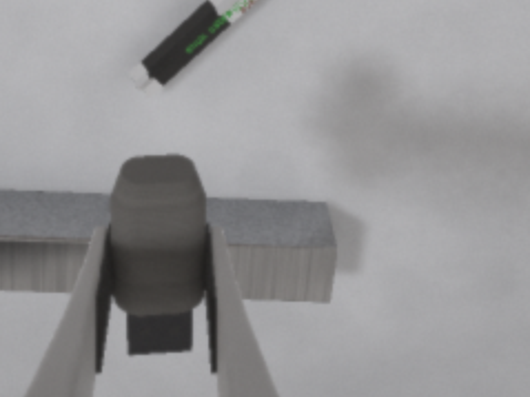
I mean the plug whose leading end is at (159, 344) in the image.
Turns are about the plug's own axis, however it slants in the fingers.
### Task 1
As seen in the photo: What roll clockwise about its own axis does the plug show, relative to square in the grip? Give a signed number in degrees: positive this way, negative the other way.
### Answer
-4
